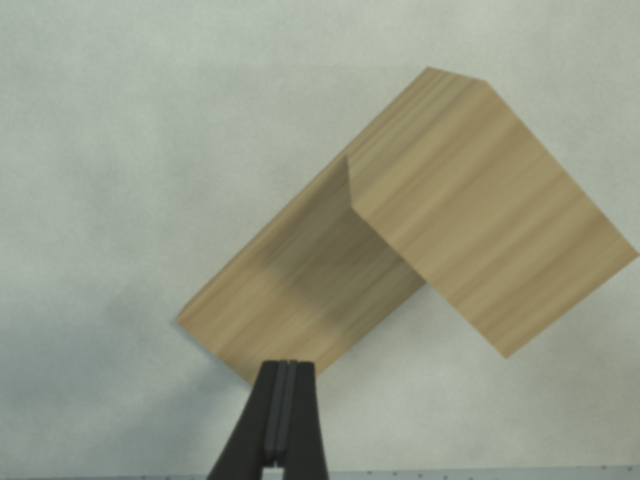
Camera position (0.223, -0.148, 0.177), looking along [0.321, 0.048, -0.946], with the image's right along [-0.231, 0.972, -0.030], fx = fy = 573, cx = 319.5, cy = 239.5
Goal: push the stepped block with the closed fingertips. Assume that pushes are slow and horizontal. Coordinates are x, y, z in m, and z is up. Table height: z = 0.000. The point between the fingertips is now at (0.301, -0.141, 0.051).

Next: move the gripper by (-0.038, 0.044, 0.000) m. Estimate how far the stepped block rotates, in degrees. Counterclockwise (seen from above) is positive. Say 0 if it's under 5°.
24
